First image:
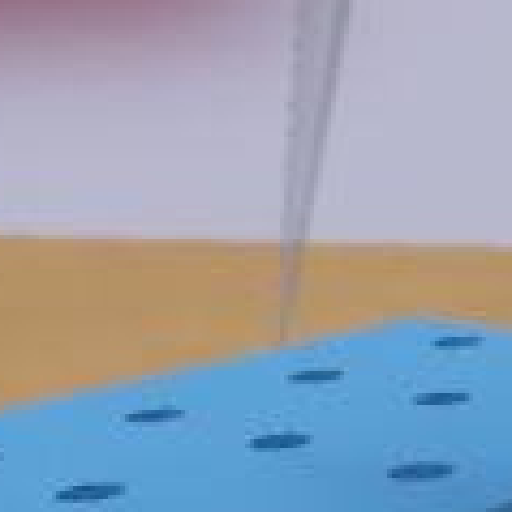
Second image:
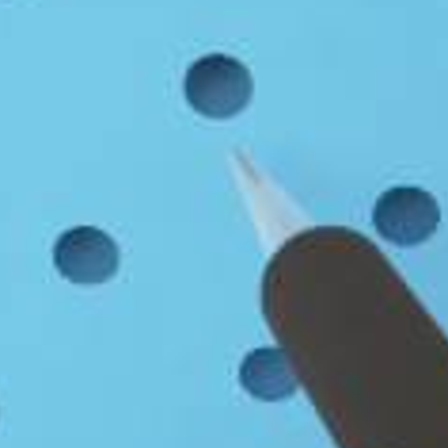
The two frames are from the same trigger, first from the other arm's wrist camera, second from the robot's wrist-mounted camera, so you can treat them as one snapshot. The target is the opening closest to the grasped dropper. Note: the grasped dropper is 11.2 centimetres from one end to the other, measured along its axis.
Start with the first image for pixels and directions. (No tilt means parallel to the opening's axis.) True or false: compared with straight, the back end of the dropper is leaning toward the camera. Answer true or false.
false
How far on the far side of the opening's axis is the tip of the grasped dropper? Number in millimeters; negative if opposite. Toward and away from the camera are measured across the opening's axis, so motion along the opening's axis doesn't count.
-1.8
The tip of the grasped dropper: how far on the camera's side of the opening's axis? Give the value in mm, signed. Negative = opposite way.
1.8
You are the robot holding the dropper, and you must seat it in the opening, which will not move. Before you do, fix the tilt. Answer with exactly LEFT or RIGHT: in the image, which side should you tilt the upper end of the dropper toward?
LEFT
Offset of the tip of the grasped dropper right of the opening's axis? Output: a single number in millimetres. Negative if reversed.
1.3
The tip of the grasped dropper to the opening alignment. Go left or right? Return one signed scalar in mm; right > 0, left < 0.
-1.3
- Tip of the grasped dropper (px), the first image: [279, 342]
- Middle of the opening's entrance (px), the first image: [279, 441]
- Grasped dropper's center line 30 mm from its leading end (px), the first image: [319, 45]
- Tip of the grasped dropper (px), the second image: [233, 152]
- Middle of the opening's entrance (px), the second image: [218, 87]
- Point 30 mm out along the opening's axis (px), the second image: [204, 242]
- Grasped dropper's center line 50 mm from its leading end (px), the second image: [342, 316]
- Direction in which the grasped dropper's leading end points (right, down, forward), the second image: [-0.22, -0.38, 0.90]
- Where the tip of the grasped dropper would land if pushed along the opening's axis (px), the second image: [237, 100]
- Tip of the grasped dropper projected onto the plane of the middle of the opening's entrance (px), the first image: [293, 444]
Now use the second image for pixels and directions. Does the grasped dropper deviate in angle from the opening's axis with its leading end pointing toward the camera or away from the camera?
Away
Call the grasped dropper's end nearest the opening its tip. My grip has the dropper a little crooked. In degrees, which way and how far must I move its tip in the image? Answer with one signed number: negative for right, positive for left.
-9.9°
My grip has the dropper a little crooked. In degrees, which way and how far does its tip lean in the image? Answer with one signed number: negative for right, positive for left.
9.9°
